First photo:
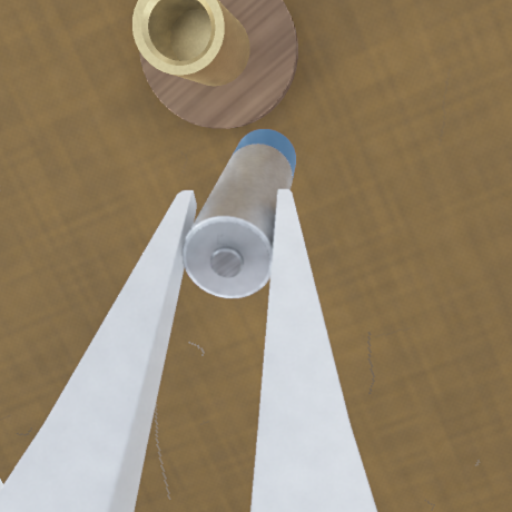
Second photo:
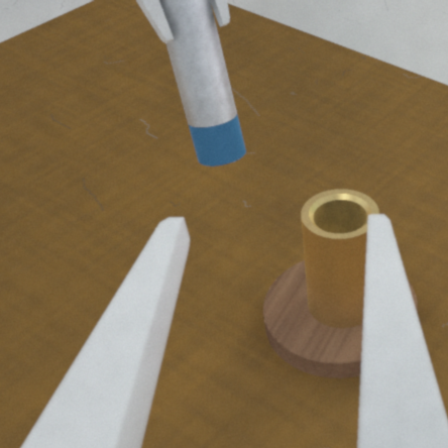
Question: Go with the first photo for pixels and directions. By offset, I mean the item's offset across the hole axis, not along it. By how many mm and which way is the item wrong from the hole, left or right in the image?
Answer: 22.2 mm right

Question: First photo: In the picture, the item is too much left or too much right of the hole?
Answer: Too much right

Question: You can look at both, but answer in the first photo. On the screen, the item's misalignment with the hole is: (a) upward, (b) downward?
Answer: (b) downward

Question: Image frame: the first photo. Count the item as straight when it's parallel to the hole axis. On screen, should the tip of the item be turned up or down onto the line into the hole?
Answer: down

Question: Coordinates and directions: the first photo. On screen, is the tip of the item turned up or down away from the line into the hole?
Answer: up

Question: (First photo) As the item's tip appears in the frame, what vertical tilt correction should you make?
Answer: Tip tilted down
